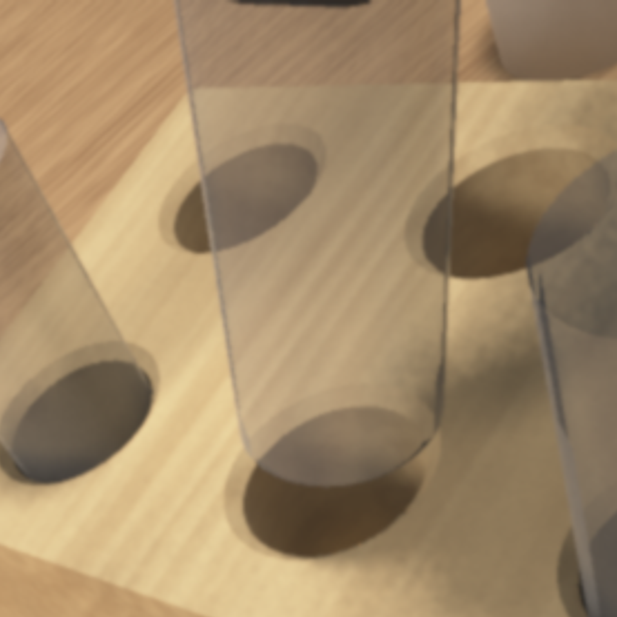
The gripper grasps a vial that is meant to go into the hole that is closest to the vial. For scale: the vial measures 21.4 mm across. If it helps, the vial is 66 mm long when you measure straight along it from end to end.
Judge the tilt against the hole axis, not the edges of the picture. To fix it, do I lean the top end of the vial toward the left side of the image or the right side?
Left side

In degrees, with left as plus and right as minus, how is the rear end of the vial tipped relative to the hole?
-14°

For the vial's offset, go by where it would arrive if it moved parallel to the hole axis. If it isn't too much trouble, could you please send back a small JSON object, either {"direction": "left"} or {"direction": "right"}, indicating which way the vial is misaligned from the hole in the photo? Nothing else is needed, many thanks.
{"direction": "right"}

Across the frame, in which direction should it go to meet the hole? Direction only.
left

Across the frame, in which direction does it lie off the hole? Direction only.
right

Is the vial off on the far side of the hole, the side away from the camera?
No

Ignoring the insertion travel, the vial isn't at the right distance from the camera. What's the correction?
Move it farther from the camera.

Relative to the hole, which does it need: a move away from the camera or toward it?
away
